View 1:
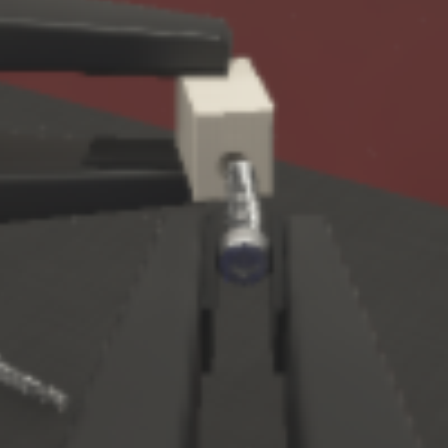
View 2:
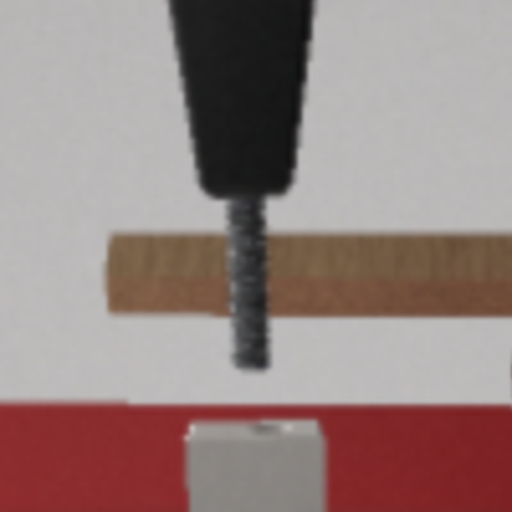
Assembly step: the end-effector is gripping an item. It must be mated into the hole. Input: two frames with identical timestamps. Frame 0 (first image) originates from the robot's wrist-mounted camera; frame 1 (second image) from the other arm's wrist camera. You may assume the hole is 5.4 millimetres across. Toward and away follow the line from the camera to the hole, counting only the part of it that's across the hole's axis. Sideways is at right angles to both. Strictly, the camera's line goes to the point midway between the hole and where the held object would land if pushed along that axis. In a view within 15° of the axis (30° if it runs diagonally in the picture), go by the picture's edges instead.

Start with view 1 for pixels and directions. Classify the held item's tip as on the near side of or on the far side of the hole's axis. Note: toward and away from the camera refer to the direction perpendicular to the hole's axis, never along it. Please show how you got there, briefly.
View 1: tip at (241, 173), hole at (232, 166)
View 2: tip at (251, 367), hole at (270, 428)
Let g be the gap along the axis, d the offset away from view 1's camera, and s the offset to the right in view 1
s ≈ 0.8 mm
In view 1 it looks 1.7 mm out along the axis: 0.46 g + 0.89 d = 1.7
In view 2 it looks 7.5 mm out along the axis: 0.99 g + 0.05 d + 0.14 s = 7.5
Solving: g = 7.6 mm, d = -2.0 mm
Answer: near side
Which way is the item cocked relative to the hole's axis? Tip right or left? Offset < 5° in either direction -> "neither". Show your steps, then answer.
Tip at (241, 173)
20 mm back along its center line: (243, 233)
If it were straight, that would be at (265, 231)
The difference has a component of 21.3 px left
At about 6.79 px/mm, that's 21.3 / 6.79 = 3.1 mm
Its rear end leans asin(3.1 / 20) = 9° that way, so its tip points right
Answer: right
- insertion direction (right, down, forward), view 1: [-0.17, -0.43, 0.89]
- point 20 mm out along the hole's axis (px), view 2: (265, 263)
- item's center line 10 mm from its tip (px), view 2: (248, 285)
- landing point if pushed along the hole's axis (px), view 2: (252, 429)
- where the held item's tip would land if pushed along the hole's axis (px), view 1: (232, 154)
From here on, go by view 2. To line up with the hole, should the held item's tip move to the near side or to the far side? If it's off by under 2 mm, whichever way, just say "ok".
ok
